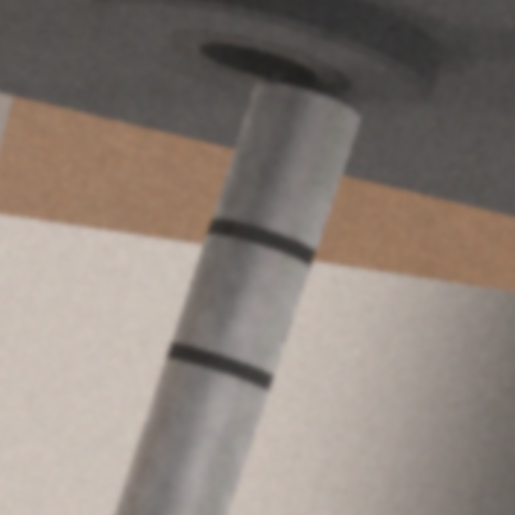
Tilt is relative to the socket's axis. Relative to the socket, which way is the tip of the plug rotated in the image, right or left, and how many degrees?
Right, 3.1 degrees
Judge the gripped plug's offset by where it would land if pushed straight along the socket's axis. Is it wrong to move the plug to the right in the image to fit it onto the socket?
Yes
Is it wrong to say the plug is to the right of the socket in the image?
No
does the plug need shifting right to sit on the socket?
no
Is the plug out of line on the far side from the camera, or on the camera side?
On the far side from the camera, 1.4 mm.
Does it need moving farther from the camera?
No.
